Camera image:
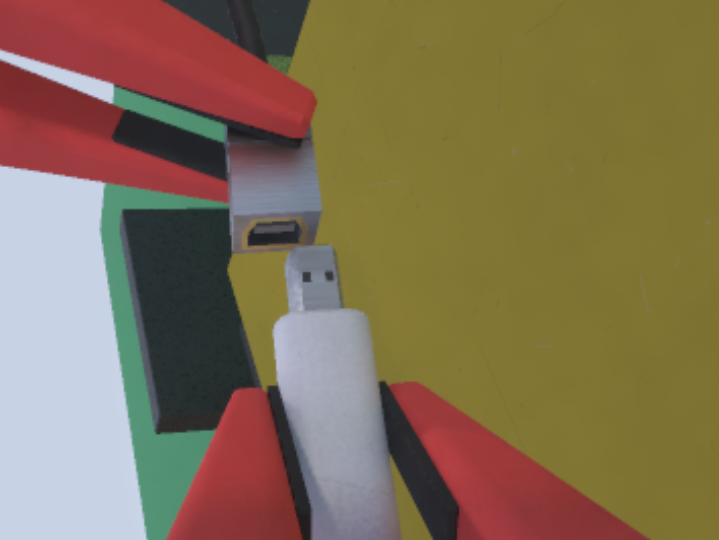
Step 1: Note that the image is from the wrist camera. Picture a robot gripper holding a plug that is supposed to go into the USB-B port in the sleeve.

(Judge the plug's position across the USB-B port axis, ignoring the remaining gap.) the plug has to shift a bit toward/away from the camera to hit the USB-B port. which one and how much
toward, 5.0 mm
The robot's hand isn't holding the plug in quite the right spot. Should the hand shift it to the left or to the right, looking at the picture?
It should shift it to the left.
